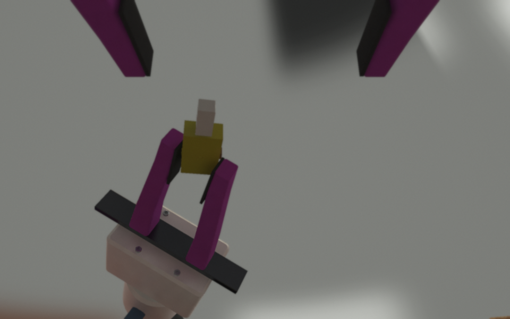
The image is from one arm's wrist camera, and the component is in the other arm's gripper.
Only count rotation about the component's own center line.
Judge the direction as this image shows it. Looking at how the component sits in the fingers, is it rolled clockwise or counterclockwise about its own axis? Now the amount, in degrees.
counterclockwise, 28.0°

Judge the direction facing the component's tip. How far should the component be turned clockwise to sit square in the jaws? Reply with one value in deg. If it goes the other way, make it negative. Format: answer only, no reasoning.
28.0

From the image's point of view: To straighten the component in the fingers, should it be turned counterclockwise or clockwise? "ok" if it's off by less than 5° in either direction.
clockwise

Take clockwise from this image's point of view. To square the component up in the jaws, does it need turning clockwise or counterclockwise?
clockwise
